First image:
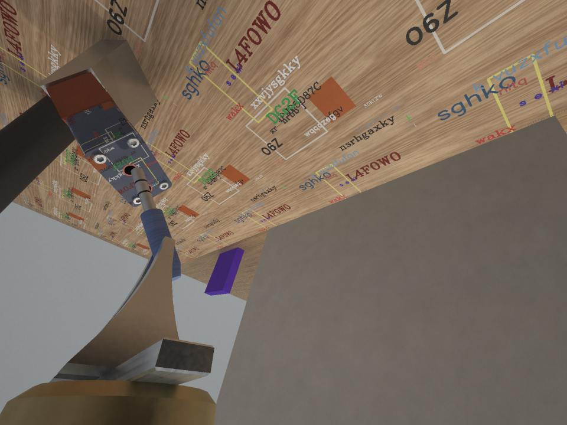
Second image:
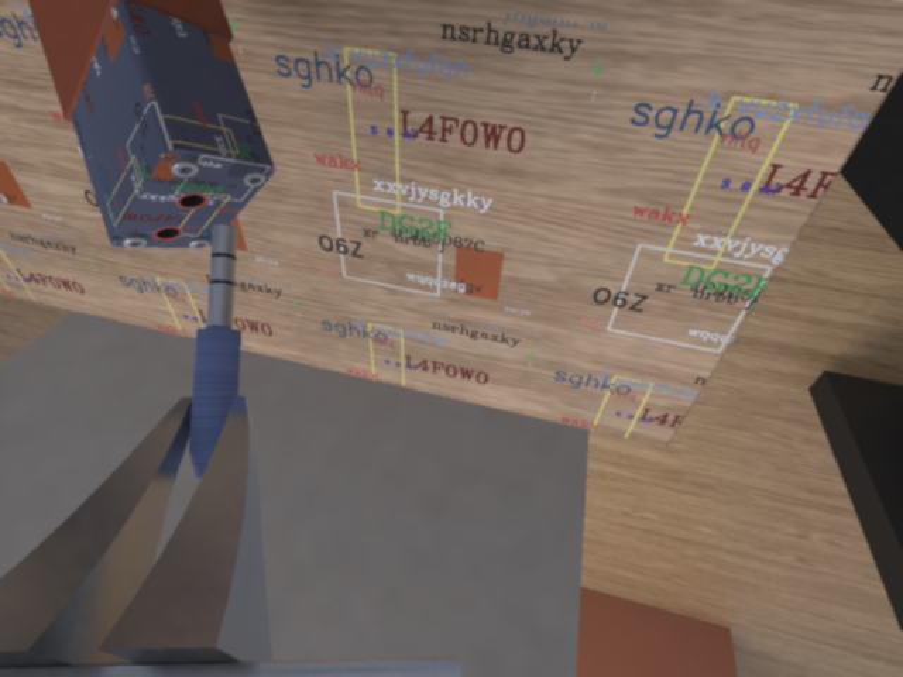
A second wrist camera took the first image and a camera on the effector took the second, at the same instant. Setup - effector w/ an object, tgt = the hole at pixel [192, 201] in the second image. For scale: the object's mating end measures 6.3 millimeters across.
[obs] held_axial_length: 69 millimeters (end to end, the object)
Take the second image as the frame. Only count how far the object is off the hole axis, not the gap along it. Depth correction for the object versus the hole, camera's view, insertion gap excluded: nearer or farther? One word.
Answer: farther

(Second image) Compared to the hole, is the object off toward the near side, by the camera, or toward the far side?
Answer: Toward the near side, 3.5 mm.

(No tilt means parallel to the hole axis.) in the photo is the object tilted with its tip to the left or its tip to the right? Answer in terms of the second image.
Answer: right

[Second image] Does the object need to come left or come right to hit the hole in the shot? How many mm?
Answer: Left, 6.2 mm
